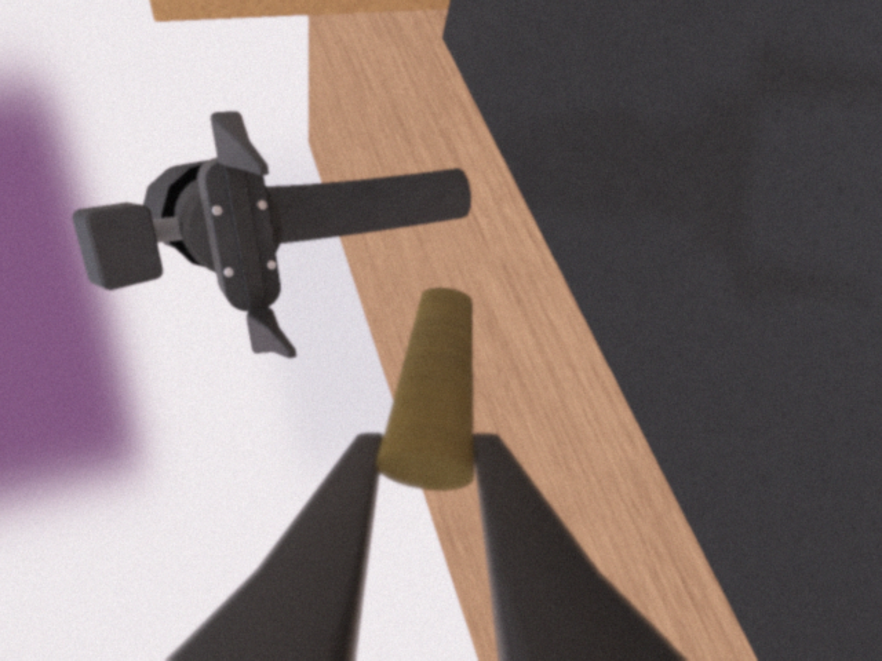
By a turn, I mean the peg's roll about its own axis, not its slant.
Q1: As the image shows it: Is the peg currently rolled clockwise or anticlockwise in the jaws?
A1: clockwise

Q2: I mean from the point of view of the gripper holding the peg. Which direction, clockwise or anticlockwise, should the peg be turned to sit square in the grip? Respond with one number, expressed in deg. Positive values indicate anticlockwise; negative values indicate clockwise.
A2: 7
